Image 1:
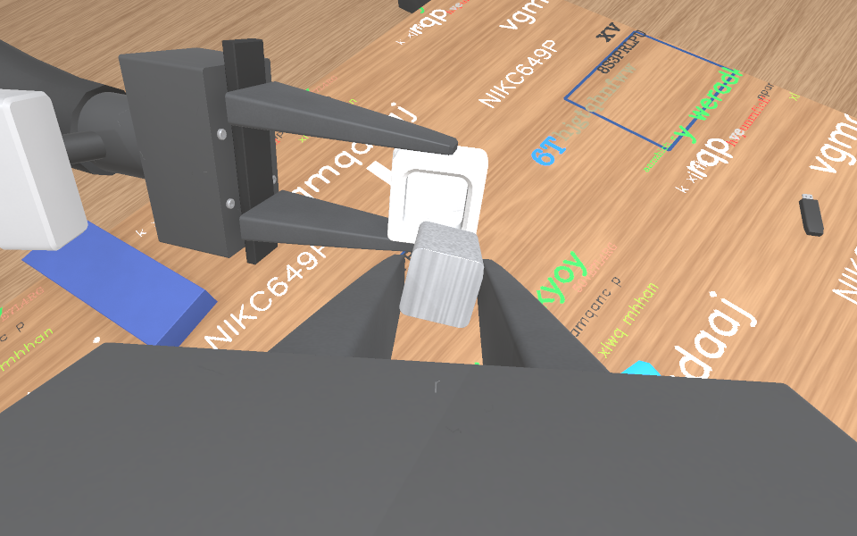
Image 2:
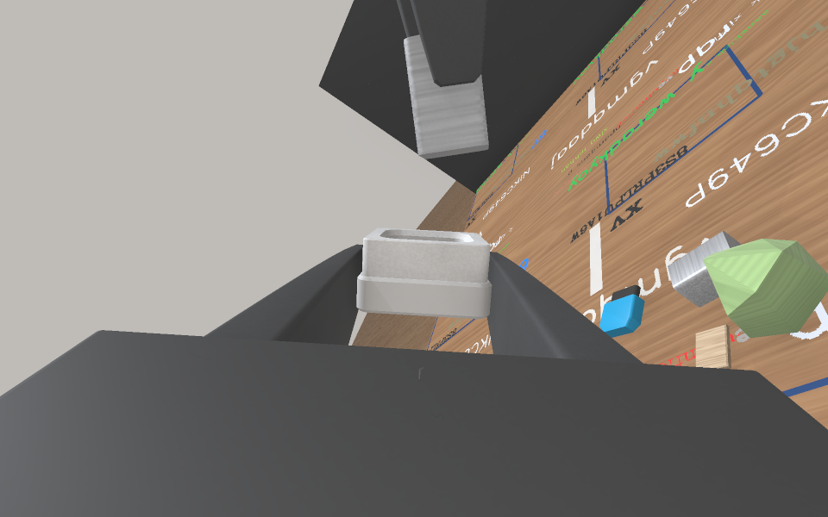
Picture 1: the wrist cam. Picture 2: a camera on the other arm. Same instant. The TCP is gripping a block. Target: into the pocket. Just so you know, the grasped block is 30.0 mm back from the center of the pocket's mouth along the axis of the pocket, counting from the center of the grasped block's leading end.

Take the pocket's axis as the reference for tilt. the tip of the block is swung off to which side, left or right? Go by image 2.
right

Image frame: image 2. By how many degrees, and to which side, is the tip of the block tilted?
11° to the right
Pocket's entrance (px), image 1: x=434, y=205
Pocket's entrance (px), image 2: x=426, y=235
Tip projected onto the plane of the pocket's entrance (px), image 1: x=445, y=224
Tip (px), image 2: x=454, y=152

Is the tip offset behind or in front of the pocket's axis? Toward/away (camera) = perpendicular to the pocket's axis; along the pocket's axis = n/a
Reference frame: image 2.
Behind

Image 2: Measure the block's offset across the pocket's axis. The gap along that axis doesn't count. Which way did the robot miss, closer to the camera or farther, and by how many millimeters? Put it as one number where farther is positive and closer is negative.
+7 mm
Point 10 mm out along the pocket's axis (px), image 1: x=432, y=214

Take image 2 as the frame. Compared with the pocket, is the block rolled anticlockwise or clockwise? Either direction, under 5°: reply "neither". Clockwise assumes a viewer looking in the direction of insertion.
Clockwise

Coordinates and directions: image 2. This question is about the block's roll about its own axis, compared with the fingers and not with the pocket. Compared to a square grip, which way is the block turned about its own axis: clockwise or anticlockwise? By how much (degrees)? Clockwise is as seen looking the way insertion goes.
Clockwise, 11°
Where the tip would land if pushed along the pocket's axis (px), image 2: x=449, y=234
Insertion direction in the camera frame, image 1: [0.08, -0.51, 0.86]
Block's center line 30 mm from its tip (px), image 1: x=441, y=281
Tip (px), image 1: x=442, y=255
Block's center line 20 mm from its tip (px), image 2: x=448, y=95
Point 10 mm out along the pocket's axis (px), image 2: x=428, y=207
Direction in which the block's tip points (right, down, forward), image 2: [0.13, 0.98, 0.16]

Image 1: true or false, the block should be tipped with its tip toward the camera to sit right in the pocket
true

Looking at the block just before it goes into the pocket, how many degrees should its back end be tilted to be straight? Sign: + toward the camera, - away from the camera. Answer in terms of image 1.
-11°
